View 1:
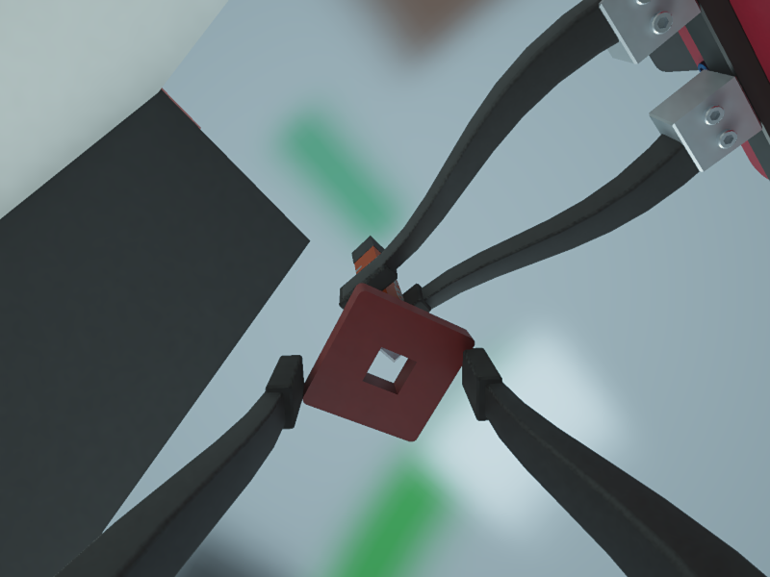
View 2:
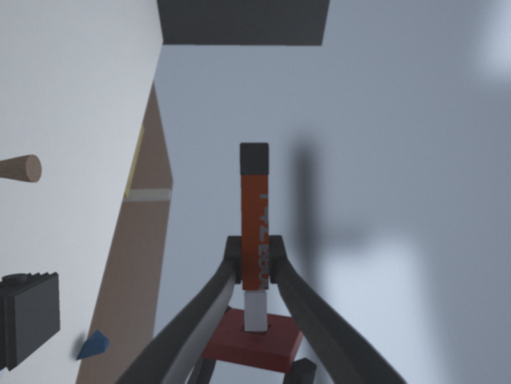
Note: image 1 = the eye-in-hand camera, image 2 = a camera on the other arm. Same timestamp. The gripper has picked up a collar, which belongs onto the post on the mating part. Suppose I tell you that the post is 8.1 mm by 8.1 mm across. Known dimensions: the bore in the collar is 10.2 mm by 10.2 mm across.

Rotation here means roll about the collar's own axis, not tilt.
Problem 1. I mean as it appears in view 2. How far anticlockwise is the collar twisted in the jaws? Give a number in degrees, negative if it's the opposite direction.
30
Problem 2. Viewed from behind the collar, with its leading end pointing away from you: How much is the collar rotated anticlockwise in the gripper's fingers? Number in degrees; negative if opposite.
-30
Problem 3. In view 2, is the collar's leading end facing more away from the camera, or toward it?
toward
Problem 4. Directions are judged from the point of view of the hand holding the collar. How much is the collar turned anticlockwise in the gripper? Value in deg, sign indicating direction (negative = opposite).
-30
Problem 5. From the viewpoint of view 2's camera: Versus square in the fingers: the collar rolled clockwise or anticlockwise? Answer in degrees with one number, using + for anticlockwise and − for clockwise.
30
